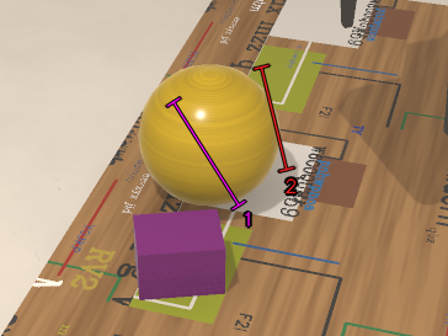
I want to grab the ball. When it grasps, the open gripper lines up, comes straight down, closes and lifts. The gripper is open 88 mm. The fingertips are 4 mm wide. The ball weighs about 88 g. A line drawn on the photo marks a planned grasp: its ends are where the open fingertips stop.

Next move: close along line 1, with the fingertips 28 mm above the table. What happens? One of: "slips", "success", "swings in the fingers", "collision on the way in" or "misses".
success
